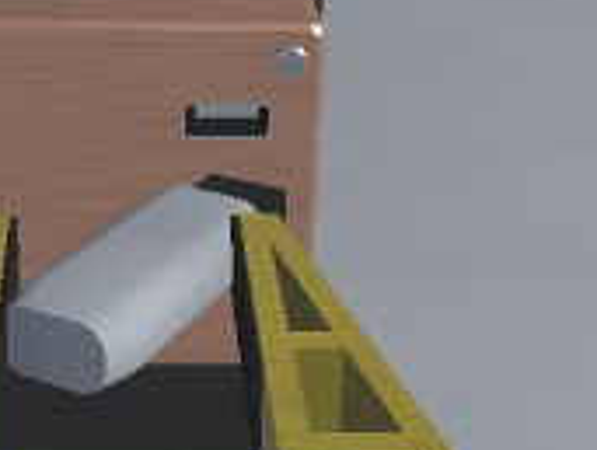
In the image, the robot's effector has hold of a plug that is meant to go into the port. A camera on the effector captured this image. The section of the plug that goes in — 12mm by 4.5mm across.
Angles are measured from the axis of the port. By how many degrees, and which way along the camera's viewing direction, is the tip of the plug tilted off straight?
12° away from the camera
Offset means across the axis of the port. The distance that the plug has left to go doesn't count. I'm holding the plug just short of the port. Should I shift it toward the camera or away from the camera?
I should shift it toward the camera.
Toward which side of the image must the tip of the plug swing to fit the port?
Left
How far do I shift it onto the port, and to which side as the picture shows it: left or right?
1 mm to the left
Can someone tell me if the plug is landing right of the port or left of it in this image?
It's landing right of it.
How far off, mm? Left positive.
-1 mm
